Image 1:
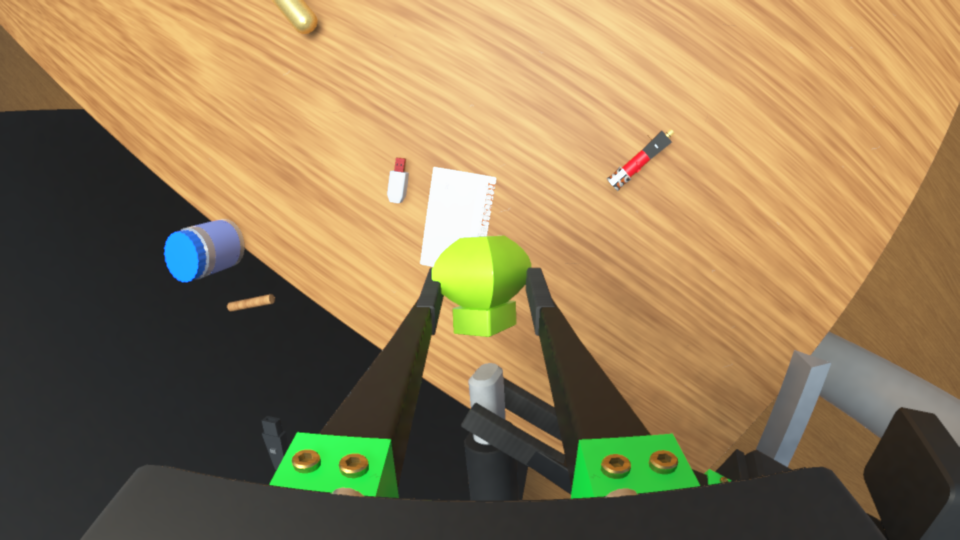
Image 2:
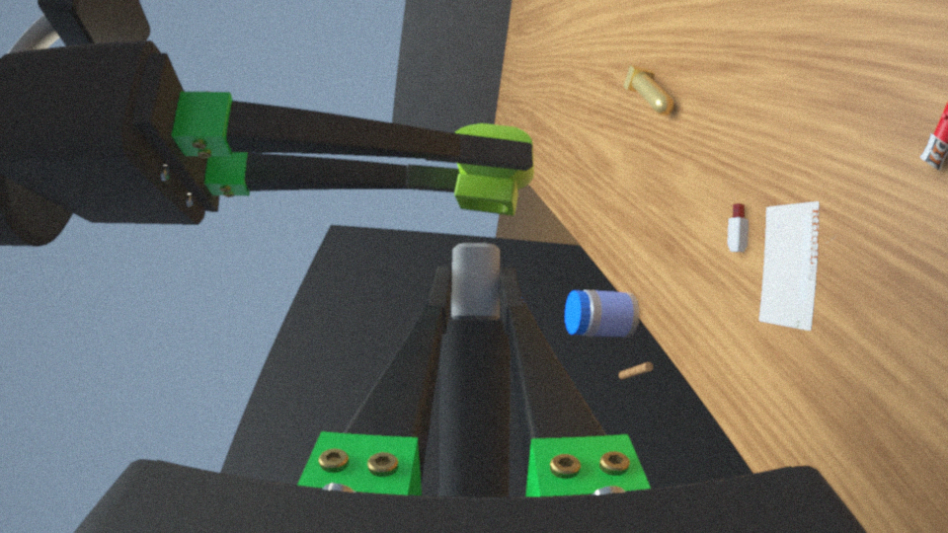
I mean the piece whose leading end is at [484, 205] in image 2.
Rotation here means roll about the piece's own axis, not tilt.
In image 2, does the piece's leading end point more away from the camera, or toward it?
Toward

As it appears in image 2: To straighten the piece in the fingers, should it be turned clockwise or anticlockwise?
Clockwise

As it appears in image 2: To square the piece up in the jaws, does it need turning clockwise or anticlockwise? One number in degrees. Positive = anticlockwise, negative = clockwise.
-28.3

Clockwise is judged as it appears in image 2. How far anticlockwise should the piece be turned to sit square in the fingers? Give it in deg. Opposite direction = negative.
-28.3
